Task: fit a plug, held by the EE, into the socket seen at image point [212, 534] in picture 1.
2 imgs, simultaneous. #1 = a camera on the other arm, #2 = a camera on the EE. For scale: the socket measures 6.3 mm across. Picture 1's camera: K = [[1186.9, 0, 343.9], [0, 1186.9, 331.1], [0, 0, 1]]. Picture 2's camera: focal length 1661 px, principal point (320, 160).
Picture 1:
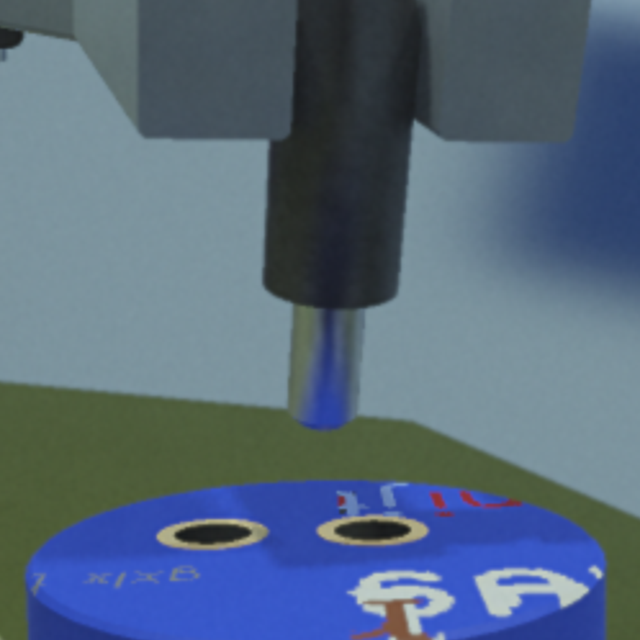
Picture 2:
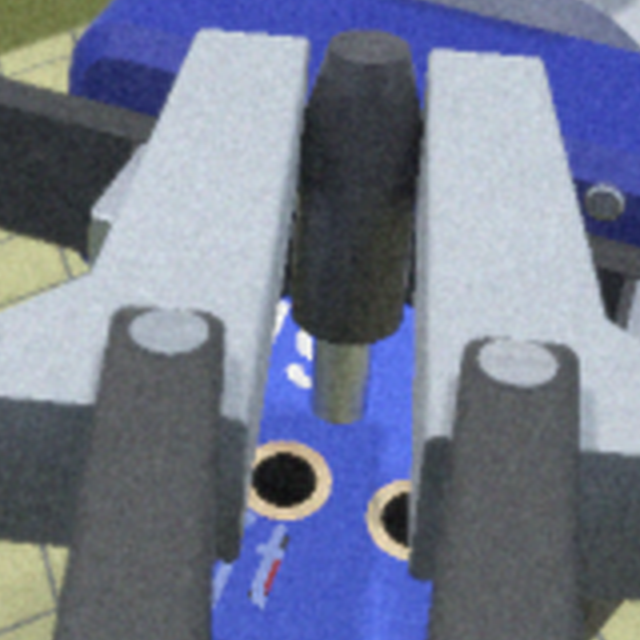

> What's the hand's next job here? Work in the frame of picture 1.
Tilt the plug's rear end 3.6° to the left and 16.0° further from the camera, pivoting on its tip. Move the plug 8.8 mm to the left and 2.7 mm further from the camera. Then guide it straight in.
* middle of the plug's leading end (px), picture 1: (321, 419)
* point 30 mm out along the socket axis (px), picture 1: (202, 155)
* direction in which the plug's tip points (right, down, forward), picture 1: [-0.07, 0.93, 0.37]
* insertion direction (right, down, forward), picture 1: [0.02, 0.99, 0.10]
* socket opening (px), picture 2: (413, 519)
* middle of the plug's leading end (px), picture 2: (337, 412)
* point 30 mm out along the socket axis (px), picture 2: (448, 314)
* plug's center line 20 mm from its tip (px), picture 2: (354, 225)
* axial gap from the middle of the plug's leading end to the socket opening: 9.6 mm
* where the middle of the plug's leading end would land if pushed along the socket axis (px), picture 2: (331, 472)
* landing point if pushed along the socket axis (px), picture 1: (323, 539)
